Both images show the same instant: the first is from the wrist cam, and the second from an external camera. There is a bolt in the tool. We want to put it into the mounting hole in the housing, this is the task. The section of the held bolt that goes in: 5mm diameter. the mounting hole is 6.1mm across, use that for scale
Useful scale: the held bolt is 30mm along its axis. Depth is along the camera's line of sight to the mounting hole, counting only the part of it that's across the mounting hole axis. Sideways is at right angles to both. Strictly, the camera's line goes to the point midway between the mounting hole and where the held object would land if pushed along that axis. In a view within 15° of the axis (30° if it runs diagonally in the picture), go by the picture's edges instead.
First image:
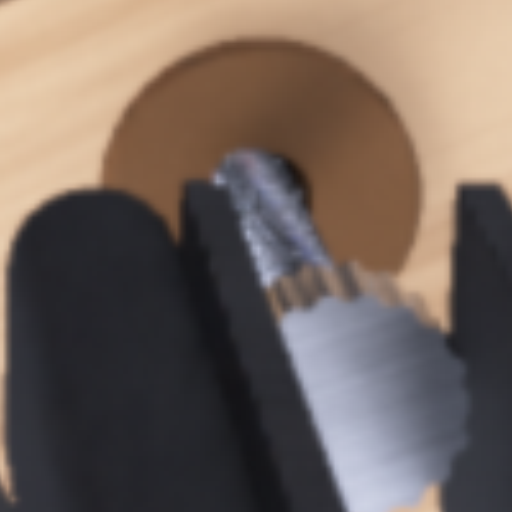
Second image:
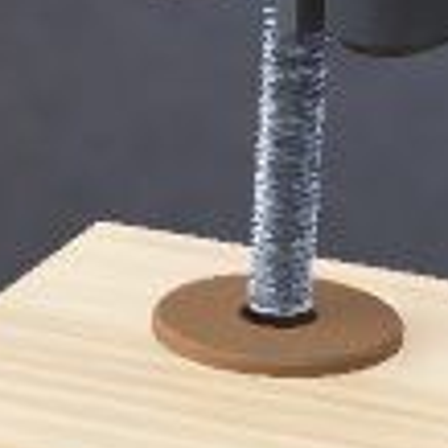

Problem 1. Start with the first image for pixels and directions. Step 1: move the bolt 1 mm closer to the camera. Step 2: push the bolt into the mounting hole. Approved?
Not yet. That move goes the wrong way. Shift the bolt 1 mm farther from the camera. Then push it straight in.
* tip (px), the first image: (249, 186)
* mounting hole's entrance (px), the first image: (263, 200)
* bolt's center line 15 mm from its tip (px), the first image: (296, 287)
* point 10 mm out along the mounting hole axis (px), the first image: (293, 266)
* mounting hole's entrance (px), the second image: (278, 314)
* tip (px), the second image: (279, 306)
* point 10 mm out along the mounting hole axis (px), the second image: (286, 190)
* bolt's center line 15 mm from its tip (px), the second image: (290, 119)
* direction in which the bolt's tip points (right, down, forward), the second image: [-0.05, 0.91, 0.41]
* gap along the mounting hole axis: 0 mm
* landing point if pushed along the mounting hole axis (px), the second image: (279, 308)
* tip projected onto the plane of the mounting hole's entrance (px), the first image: (249, 185)
